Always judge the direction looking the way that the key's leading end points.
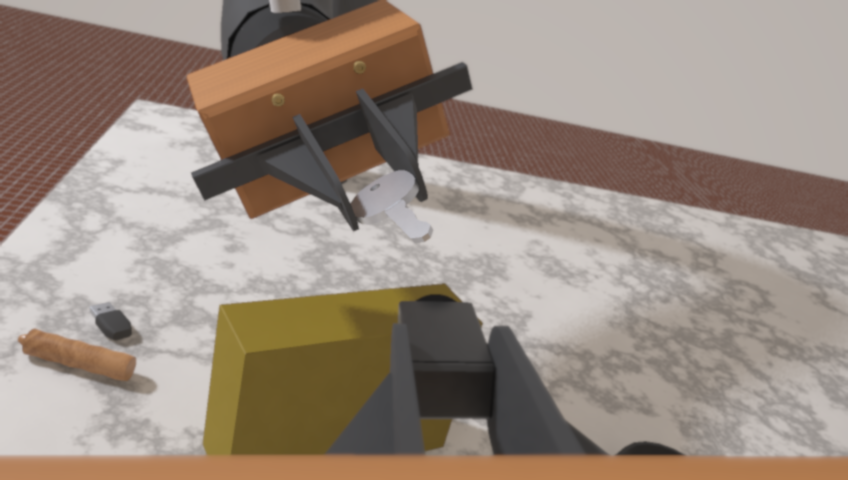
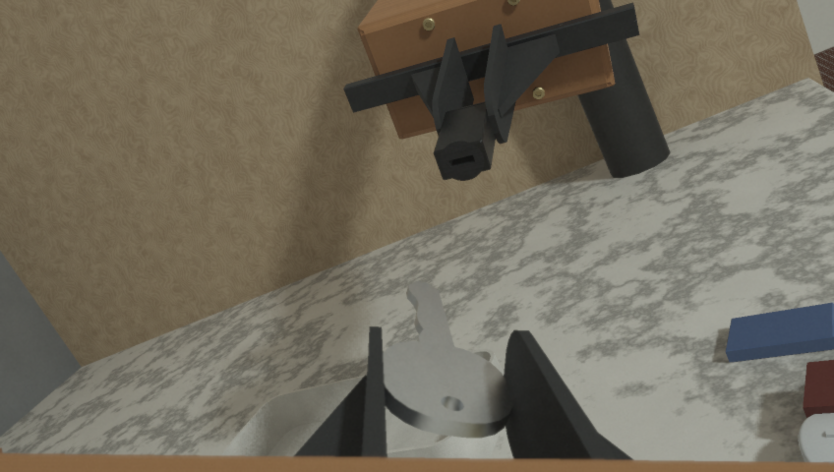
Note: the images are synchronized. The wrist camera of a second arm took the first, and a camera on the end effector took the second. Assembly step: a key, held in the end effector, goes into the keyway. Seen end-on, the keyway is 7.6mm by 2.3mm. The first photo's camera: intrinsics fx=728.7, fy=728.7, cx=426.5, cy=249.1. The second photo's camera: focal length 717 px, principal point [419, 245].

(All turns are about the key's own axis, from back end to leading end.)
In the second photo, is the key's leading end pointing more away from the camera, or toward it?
Away
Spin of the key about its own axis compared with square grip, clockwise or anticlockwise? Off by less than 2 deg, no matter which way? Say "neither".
Clockwise
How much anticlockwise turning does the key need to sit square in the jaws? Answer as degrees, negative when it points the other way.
10
